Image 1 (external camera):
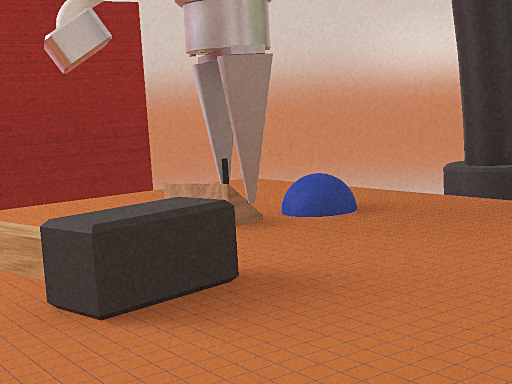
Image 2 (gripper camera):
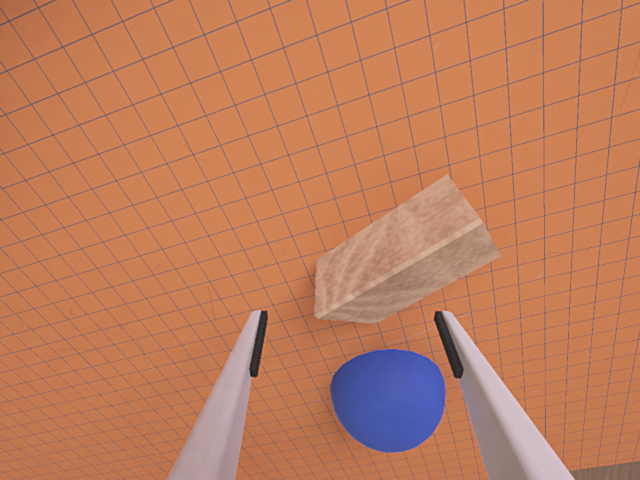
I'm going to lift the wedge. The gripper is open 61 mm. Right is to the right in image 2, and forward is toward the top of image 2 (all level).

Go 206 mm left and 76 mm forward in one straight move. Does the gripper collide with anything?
Yes
